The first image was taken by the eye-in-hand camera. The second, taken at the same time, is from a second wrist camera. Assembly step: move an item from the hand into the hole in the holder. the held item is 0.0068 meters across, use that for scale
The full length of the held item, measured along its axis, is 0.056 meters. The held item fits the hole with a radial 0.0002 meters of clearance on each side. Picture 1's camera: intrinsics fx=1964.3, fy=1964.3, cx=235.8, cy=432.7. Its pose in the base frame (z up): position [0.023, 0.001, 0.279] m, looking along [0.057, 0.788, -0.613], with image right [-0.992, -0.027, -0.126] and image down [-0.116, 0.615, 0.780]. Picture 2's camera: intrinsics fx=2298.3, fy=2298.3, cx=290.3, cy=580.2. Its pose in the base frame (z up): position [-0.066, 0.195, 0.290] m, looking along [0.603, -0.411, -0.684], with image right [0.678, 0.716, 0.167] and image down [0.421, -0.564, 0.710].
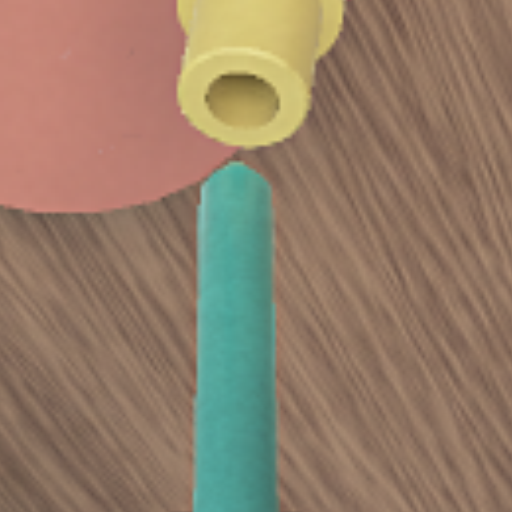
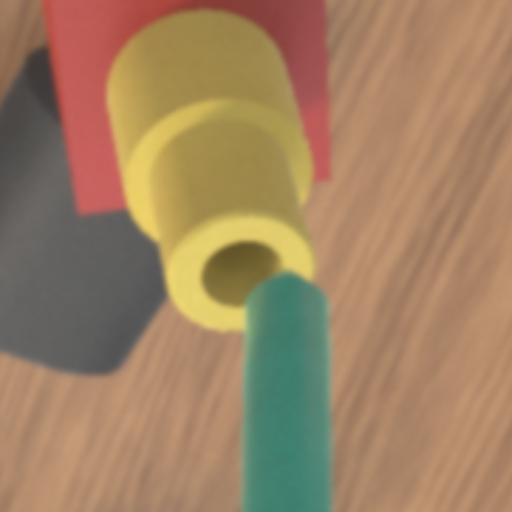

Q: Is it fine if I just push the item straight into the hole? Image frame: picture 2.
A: No. Swing the item's back end 9° to the right and 2° away from the viewer, pivoting on its leading end. Move the item 3 mm to the left and 2 mm away from the viewer. Then push it straight in.
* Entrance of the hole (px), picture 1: x=242, y=101
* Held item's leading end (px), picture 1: x=236, y=169
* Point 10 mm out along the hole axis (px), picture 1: x=228, y=174
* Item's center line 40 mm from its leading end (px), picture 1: x=236, y=475
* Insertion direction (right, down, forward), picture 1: [0.13, -0.78, 0.61]
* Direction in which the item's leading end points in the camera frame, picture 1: [0.00, -0.71, 0.70]
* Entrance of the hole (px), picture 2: x=242, y=274
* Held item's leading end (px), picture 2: x=287, y=278
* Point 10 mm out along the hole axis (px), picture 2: x=261, y=351
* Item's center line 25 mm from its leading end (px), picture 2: x=287, y=488
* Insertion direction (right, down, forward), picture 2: [-0.17, -0.71, 0.68]
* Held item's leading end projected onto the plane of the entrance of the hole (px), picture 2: x=277, y=241
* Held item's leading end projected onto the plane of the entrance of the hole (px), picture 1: x=242, y=134
